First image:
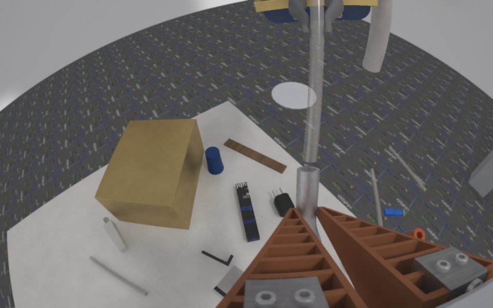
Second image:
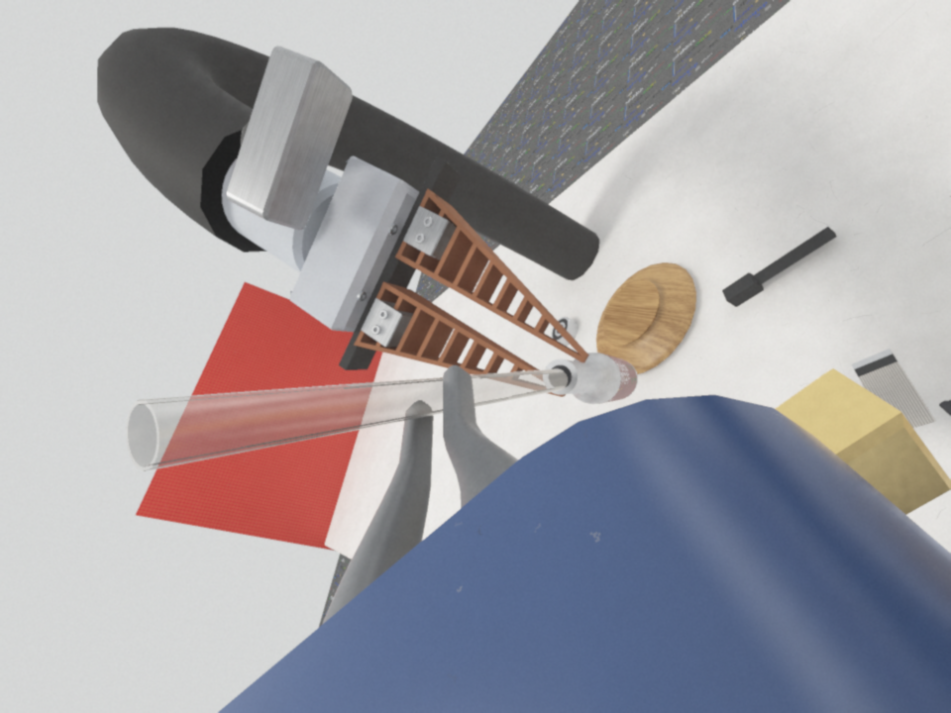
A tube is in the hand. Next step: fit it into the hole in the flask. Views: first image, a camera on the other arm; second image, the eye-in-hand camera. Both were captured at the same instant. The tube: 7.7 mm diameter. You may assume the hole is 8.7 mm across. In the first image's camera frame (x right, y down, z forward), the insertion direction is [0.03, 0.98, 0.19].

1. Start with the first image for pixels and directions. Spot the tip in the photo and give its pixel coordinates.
(309, 160)

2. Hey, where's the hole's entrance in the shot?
(308, 169)

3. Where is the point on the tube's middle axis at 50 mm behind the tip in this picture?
(316, 69)

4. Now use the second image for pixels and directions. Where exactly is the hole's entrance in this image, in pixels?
(560, 376)

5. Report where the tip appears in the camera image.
(557, 379)

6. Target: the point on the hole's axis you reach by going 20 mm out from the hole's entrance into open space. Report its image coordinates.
(541, 375)

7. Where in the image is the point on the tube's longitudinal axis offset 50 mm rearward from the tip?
(486, 389)

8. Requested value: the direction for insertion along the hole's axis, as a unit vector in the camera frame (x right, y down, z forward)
[0.46, 0.05, 0.88]

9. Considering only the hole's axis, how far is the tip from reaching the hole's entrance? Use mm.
4 mm

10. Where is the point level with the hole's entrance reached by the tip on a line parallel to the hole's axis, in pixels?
(560, 379)

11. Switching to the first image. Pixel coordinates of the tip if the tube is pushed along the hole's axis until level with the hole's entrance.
(309, 168)

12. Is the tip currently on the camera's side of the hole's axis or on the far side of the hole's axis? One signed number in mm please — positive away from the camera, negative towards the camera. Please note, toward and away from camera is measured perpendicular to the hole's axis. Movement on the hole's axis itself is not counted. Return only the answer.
1

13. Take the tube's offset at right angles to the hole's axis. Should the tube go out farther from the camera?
No

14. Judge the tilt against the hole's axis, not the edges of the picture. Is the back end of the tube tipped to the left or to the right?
right

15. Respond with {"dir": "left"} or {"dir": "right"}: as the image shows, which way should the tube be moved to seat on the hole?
{"dir": "left"}

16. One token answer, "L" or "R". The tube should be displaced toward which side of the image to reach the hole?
L

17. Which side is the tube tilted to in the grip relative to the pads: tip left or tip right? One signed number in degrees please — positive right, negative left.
-5

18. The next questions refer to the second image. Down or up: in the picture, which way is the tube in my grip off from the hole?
down

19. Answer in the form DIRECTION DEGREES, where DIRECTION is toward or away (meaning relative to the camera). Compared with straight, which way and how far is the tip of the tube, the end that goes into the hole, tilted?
toward 3

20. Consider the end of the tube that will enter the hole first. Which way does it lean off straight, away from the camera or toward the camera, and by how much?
Toward the camera, 3°
